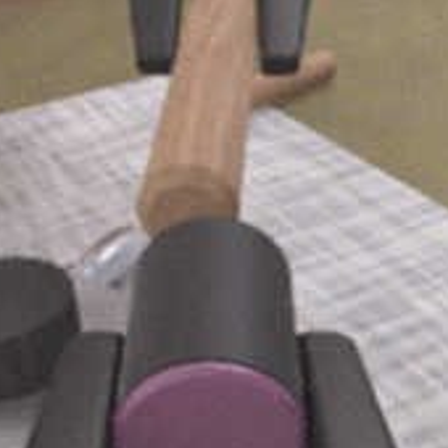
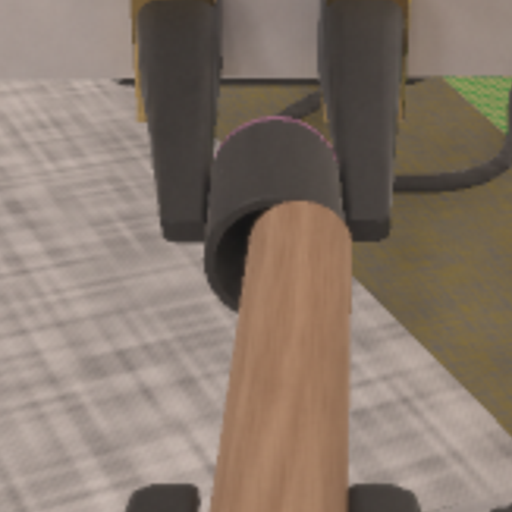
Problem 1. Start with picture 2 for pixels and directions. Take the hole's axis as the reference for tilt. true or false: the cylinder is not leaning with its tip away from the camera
true

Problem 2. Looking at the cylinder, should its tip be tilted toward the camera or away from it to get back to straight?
away

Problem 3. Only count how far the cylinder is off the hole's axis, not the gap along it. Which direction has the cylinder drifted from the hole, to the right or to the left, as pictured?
It has drifted to the right.

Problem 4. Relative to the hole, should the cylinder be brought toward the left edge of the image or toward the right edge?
It should be brought toward the left edge.

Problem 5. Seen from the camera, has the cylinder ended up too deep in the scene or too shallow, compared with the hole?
Too shallow

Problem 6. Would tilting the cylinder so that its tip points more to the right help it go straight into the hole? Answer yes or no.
no
